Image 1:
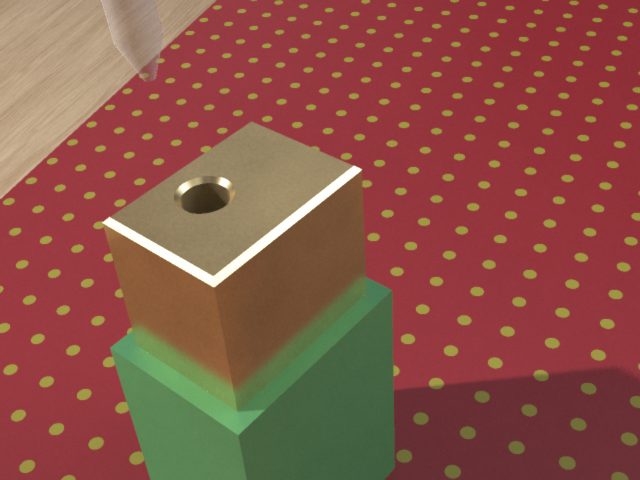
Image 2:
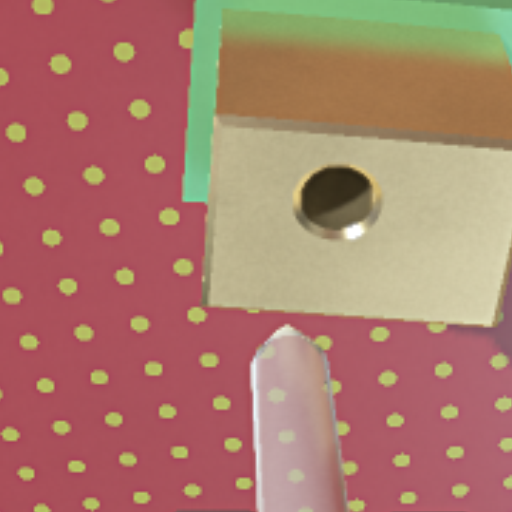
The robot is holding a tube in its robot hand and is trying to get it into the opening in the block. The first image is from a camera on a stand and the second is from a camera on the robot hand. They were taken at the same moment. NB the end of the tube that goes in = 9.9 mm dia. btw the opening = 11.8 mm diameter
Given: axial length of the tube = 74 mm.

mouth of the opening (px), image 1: [204, 194]
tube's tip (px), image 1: [149, 78]
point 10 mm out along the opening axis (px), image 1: [198, 159]
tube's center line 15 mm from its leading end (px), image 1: [130, 8]
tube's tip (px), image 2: [286, 333]
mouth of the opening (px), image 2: [337, 202]
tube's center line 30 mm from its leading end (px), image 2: [299, 465]
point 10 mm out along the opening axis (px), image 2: [340, 237]
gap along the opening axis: 35.0 mm
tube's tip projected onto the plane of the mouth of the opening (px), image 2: [283, 197]
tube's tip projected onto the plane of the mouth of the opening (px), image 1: [177, 213]

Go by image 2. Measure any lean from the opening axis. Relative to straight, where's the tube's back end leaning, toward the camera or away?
It's leaning toward the camera.

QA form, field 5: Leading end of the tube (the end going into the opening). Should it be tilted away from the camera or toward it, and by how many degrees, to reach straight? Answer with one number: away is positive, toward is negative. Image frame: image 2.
-7°

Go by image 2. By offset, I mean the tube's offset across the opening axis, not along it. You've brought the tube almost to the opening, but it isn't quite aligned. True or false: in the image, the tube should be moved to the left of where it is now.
False

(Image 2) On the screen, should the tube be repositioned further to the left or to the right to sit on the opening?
It should be repositioned further to the right.

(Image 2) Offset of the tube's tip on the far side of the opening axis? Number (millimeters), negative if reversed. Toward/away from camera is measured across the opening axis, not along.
-1.3

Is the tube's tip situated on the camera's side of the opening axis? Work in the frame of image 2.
yes

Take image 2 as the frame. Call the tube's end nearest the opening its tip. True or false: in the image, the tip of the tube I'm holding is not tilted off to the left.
False

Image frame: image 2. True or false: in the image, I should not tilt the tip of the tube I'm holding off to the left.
True

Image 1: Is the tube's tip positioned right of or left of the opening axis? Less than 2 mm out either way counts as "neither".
left

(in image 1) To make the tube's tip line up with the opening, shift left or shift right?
right

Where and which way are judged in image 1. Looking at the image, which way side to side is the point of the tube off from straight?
Right

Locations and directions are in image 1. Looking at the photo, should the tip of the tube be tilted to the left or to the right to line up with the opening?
To the left.
